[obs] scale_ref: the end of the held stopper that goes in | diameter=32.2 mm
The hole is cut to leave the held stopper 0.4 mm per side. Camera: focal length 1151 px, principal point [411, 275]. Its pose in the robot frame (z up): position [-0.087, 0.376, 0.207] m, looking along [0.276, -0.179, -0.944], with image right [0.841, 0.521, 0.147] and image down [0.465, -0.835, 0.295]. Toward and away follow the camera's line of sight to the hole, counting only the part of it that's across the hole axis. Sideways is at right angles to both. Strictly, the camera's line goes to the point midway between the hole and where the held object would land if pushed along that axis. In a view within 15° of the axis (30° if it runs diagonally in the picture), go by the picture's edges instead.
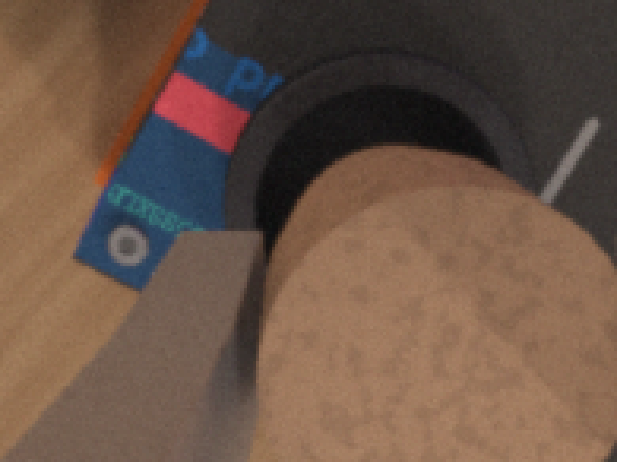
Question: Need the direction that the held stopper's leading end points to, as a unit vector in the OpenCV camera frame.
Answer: [-0.15, -0.29, 0.94]
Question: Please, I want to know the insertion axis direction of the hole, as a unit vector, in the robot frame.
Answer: [0.00, 0.00, -1.00]
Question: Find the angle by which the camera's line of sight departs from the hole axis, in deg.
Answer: 16°
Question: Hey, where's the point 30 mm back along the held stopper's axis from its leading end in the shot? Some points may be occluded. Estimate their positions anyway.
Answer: [434, 337]
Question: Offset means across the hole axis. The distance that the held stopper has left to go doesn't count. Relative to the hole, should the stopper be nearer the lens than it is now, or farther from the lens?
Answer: Nearer
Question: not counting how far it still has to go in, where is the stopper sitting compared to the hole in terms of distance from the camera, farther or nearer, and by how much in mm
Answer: farther, 1.7 mm
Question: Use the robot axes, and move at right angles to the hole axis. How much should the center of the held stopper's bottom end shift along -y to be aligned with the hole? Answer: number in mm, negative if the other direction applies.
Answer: -1.8
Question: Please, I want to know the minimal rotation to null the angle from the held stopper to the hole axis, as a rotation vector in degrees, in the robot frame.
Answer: [0, 0, 0]
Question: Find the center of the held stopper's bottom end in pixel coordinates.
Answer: [392, 251]
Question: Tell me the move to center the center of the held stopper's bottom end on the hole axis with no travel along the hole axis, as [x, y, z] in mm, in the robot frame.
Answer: [-0.9, 1.8, 0.0]
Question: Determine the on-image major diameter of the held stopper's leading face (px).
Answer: 213 px
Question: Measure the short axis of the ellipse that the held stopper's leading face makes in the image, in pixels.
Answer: 202 px
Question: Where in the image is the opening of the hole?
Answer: [383, 214]
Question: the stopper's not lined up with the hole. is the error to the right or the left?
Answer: to the left
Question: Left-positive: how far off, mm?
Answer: 1.0 mm
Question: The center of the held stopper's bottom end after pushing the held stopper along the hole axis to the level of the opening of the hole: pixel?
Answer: [382, 228]
